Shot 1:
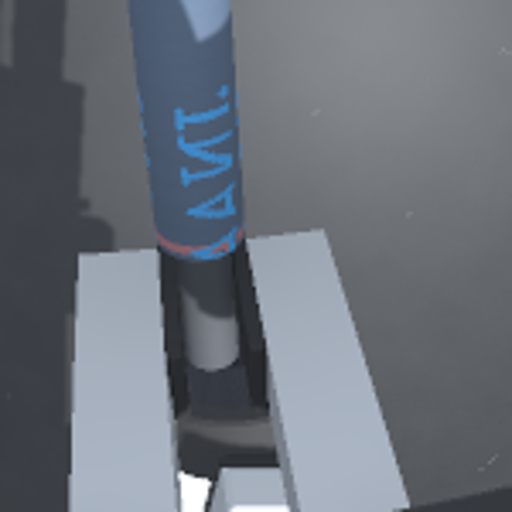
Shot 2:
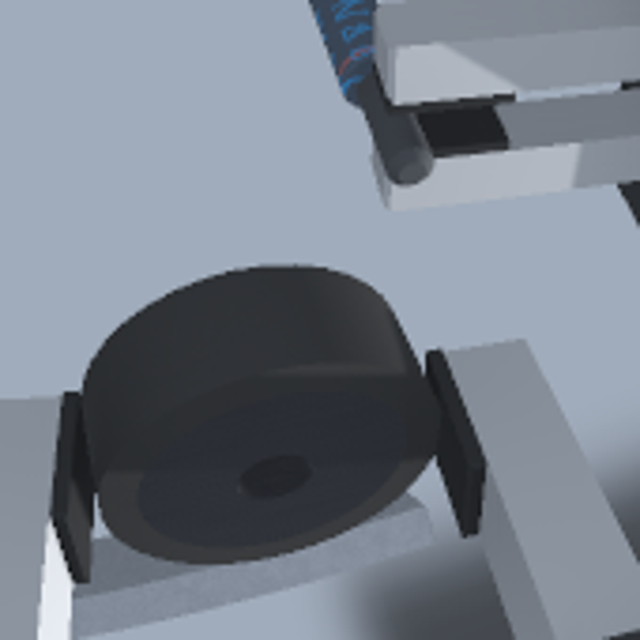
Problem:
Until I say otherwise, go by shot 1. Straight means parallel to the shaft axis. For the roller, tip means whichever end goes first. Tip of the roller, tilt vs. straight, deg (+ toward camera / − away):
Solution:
-7°
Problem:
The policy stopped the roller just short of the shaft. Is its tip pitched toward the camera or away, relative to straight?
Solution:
Its tip is pitched away from the camera.
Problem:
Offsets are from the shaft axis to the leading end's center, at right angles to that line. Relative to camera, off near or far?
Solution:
Far
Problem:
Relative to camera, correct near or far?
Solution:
Near
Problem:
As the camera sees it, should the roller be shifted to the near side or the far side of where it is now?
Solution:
the near side
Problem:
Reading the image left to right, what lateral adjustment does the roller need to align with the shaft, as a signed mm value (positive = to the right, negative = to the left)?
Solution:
-4.3 mm
